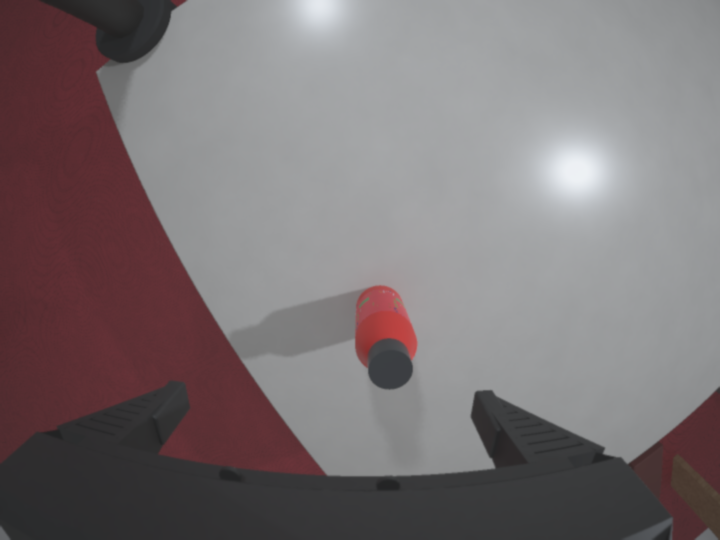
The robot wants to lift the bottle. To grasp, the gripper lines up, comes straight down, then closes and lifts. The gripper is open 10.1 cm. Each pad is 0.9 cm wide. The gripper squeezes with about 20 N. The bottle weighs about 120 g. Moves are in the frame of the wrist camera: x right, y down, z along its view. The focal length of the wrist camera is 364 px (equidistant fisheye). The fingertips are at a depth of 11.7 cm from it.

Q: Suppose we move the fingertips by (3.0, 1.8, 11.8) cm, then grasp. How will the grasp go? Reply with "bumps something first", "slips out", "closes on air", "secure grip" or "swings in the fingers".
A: secure grip

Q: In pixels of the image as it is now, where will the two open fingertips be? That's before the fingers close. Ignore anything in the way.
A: (311, 365) and (461, 365)

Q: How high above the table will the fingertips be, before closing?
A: 10.8 cm

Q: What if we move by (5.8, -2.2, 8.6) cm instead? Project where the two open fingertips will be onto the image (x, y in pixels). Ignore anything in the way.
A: (352, 311) and (521, 311)

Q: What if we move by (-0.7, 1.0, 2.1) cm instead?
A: (198, 399) and (439, 409)

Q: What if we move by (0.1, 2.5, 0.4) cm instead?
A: (201, 450) and (465, 459)

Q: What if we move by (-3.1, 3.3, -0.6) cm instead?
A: (128, 465) and (383, 496)

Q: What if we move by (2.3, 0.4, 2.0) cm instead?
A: (261, 393) and (508, 392)

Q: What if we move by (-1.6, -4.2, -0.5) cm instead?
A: (137, 280) and (434, 286)

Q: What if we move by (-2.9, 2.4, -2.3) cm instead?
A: (103, 466) and (394, 505)

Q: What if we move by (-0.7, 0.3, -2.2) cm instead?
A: (142, 421) and (469, 439)
